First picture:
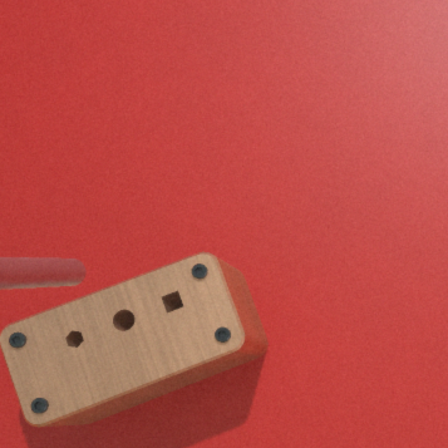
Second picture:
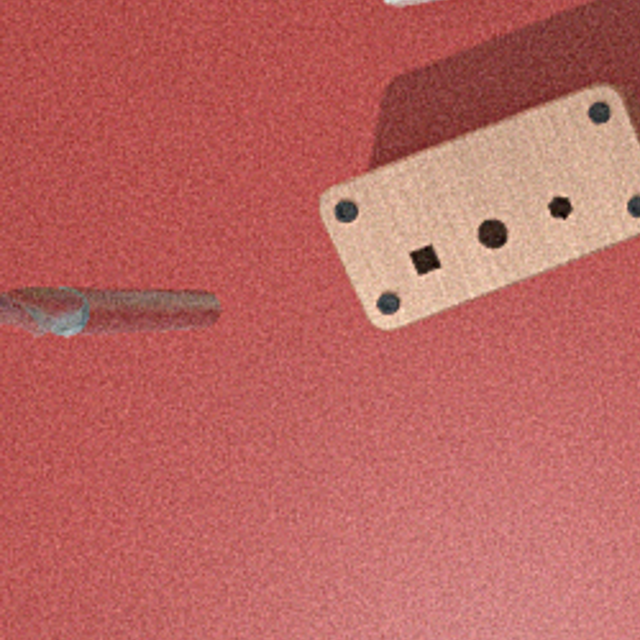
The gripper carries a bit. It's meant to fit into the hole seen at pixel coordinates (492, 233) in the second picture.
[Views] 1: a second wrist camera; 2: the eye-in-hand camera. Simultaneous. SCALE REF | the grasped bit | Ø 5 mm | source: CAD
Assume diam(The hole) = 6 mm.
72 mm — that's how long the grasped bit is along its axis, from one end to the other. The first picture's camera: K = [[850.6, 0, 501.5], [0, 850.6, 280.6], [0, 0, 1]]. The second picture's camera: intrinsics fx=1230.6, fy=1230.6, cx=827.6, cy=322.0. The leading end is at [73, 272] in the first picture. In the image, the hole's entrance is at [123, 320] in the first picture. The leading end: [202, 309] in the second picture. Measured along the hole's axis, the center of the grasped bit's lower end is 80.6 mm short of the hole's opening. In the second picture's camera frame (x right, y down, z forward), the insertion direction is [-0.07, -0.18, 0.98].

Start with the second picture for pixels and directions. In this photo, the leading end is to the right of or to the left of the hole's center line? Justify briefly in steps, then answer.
Leading end at [202, 309], hole at [492, 233]
Gap along the axis ≈ 80.6 mm
Pushed straight in, it lands at [380, 239]
Its miss has a component of 112.2 px to the left
Scale that way ≈ 5.29 px/mm
Offset = 112.2 / 5.29 = 21.2 mm
So: Left
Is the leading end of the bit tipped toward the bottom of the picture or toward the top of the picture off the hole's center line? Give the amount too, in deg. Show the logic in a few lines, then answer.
Leading end at [202, 309]
30 mm back along its center line: [74, 311]
If it were straight, that would be at [79, 357]
The difference has a component of 45.5 px toward the top of the picture
At about 9.53 px/mm, that's 45.5 / 9.53 = 4.8 mm
Its tail end leans asin(4.8 / 30) = 9° that way, so its leading end points toward the bottom of the picture
So: 9° down
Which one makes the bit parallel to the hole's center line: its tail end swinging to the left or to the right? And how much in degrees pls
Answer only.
0°
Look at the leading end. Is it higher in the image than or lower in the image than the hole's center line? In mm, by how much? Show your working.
Leading end at [202, 309], hole at [492, 233]
Gap along the axis ≈ 80.6 mm
Pushed straight in, it lands at [380, 239]
Its miss has a component of 4.7 px toward the bottom of the picture
Scale that way ≈ 5.18 px/mm
Offset = 4.7 / 5.18 = 0.9 mm
So: 0.9 mm lower
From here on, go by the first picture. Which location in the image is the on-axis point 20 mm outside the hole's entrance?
[93, 312]
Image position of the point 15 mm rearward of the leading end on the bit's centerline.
[33, 272]
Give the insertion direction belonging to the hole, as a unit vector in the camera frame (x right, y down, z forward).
[-0.05, 0.14, 0.99]
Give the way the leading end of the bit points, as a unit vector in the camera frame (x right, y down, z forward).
[-0.06, -0.02, 1.00]
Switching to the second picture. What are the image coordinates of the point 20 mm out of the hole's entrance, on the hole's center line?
[471, 245]
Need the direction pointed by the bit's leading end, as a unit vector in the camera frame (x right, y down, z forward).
[-0.06, -0.02, 1.00]
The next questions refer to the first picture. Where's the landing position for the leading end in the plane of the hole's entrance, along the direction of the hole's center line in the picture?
[201, 315]
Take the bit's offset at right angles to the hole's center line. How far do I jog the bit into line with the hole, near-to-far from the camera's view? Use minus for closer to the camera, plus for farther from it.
+20.0 mm
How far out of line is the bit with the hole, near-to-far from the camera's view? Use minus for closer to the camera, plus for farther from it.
-20.0 mm
